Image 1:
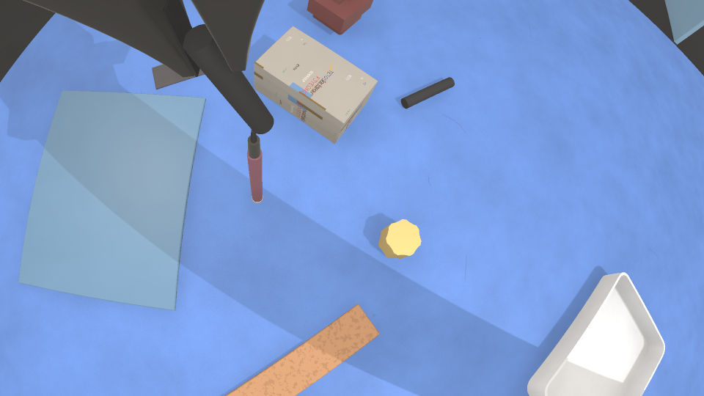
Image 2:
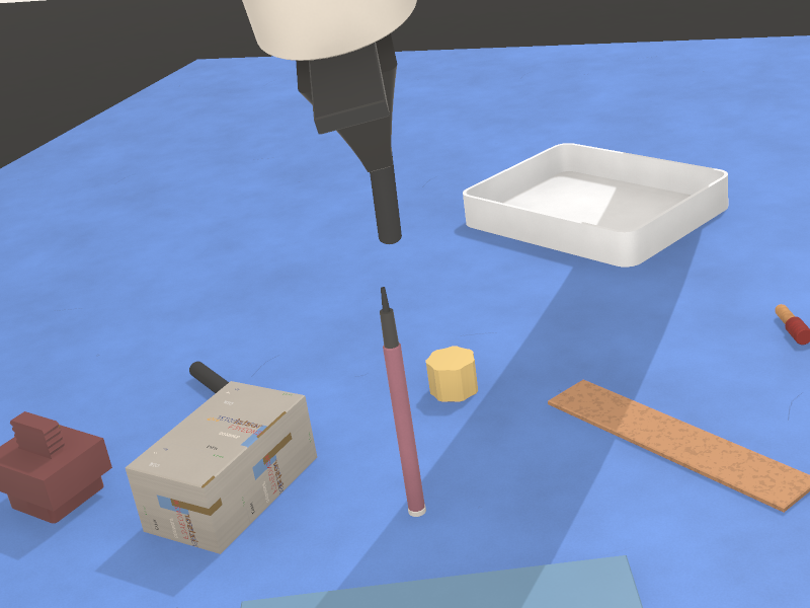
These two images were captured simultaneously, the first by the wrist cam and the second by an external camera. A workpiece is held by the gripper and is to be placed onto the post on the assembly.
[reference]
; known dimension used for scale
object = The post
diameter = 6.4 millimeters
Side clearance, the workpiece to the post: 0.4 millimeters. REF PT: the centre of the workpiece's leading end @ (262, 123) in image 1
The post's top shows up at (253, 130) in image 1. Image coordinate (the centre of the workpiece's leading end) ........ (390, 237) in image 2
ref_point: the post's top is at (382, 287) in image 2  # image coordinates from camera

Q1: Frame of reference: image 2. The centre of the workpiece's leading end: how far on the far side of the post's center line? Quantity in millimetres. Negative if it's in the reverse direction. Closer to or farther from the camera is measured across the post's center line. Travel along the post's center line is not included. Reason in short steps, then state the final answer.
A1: Image 2: bottom at (390, 237), post at (382, 287)
Image 1: bottom at (262, 123), post at (253, 130)
Let g be the gap along the axis, d the offset away from image 2's camera, and s the offset to the right in image 2
s ≈ 6.1 mm
In image 2 it looks 19.9 mm out along the axis: 0.91 g + 0.43 d = 19.9
In image 1 it looks 3.7 mm across the axis (right is positive): 0.99 d - 0.13 s = 3.7
Solving: g = 19.7 mm, d = 4.5 mm
Answer: +4.5

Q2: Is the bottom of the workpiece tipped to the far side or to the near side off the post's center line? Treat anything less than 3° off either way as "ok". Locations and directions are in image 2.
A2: Far side

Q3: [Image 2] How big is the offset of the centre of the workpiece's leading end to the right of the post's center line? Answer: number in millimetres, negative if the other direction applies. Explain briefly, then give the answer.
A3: Bottom at (390, 237), post at (382, 287)
Gap along the axis ≈ 19.8 mm
Pushed straight on, it lands at (396, 281)
Its miss has a component of 14.8 px right
Scale that way ≈ 2.43 px/mm
Offset = 14.8 / 2.43 = 6.1 mm
Answer: +6.1
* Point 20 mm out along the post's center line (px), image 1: (252, 108)
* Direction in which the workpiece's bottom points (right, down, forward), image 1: [0.12, 0.25, 0.96]
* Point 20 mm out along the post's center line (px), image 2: (375, 243)
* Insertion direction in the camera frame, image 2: [0.13, 0.89, 0.44]
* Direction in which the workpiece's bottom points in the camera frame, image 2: [0.08, 0.70, 0.71]
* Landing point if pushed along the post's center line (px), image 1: (262, 143)

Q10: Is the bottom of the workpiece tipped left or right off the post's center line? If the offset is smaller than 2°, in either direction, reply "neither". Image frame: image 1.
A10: Right

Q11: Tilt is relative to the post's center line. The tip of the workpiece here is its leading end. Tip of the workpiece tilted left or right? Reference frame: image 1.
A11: Right
